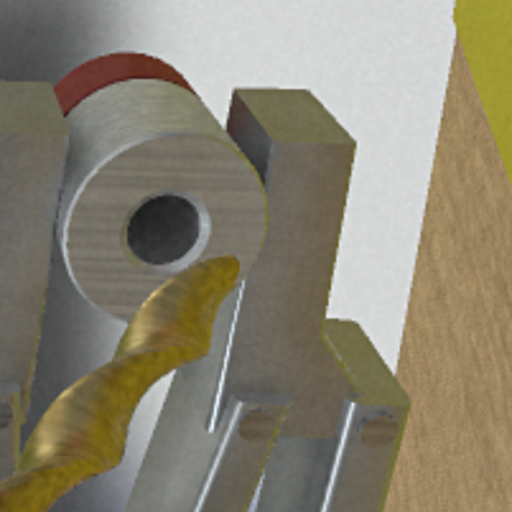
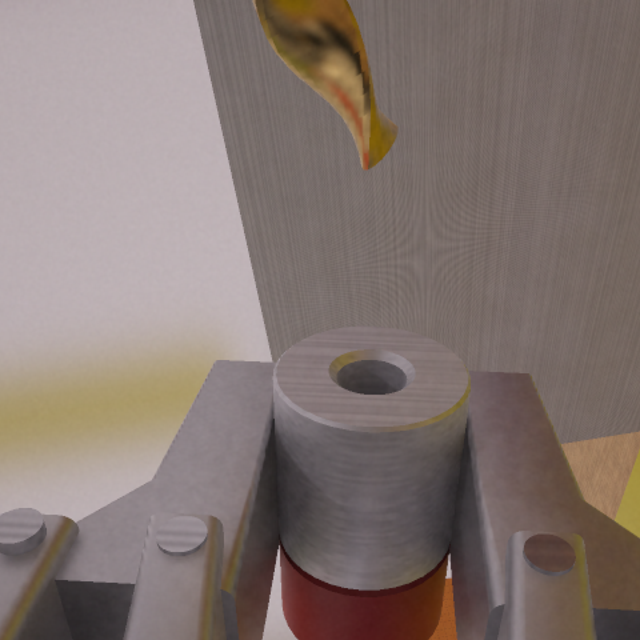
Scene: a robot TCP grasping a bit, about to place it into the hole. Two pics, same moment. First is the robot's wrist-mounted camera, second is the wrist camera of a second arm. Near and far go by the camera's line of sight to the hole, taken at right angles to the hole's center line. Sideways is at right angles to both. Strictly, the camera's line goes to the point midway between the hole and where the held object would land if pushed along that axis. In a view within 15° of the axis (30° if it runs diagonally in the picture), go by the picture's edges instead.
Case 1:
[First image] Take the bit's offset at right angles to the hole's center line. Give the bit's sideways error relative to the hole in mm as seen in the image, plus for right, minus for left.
+2 mm
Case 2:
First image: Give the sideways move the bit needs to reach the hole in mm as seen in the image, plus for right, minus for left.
-2 mm
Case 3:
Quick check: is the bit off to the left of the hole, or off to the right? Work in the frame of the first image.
It's off to the right.
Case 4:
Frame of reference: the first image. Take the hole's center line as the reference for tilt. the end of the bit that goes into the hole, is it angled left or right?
right
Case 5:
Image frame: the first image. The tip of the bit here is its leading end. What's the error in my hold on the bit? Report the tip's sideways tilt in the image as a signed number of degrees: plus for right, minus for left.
31°
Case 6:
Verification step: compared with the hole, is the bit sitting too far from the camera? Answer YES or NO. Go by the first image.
NO
